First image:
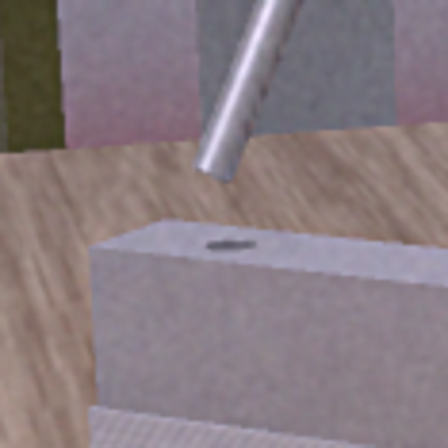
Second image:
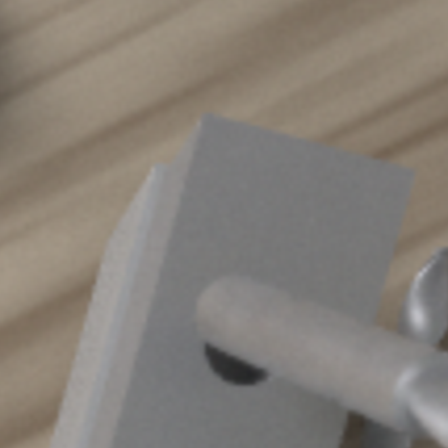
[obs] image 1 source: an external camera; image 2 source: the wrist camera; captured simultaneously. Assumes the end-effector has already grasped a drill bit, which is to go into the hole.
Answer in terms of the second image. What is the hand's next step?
Swing the drill bit's rear end 17.6 deg left and 19.7 deg up in the image, pivoting on its leading end. Shift the drill bit 4.3 mm right and 1.6 mm down in the image. Then push it straight in.
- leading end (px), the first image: (210, 176)
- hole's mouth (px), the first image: (230, 245)
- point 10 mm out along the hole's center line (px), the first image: (228, 185)
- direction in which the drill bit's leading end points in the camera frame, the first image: [-0.38, 0.90, 0.23]
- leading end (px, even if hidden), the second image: (225, 310)
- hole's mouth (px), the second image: (245, 344)
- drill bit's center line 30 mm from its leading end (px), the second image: (397, 382)
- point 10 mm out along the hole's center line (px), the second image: (265, 330)
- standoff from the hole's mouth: 12.3 mm
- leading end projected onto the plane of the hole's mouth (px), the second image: (203, 329)
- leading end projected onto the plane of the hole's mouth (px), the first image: (213, 250)
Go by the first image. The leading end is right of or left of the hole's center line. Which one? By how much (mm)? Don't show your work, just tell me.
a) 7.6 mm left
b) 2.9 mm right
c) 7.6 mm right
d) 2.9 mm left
d
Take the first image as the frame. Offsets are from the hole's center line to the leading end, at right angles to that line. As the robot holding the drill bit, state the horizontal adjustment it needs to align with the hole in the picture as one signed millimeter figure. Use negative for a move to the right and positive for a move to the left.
-2.9 mm
